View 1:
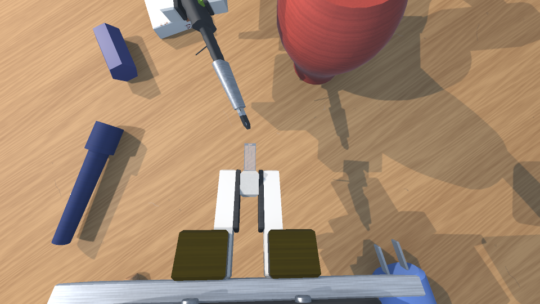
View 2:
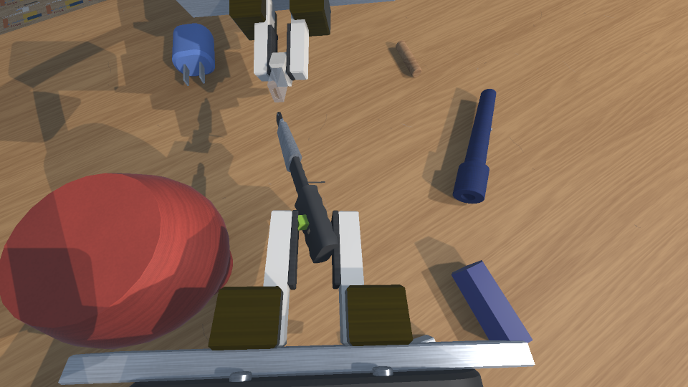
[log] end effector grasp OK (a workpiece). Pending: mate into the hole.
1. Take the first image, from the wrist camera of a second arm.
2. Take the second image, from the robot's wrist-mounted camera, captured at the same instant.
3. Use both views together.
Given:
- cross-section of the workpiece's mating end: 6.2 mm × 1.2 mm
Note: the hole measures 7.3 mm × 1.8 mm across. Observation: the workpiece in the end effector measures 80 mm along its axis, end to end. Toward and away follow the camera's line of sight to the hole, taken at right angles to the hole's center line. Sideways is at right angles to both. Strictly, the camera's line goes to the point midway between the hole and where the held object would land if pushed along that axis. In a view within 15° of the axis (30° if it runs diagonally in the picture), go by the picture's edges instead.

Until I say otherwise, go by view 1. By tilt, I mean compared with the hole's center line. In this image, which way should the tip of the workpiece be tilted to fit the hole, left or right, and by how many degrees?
Left, 25 degrees
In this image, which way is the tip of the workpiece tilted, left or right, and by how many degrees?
Right, 25 degrees
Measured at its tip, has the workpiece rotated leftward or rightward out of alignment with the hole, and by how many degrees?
Rightward, 25°
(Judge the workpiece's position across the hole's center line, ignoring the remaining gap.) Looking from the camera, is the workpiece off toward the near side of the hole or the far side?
Far side
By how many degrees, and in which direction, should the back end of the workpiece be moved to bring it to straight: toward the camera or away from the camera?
5°, away from the camera
